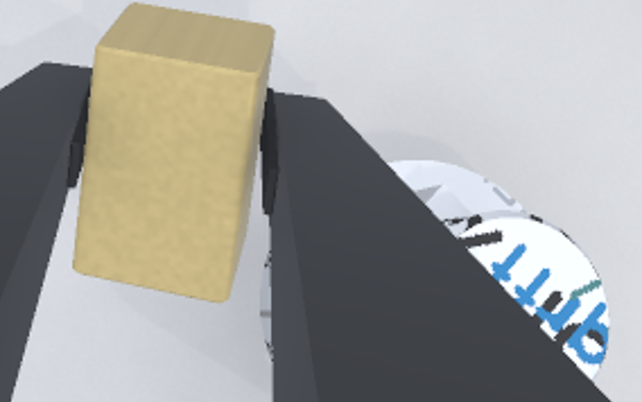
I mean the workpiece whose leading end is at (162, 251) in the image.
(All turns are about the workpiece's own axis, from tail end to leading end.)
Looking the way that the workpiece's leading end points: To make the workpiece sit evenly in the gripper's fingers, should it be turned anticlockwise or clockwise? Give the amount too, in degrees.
Anticlockwise, 8 deg
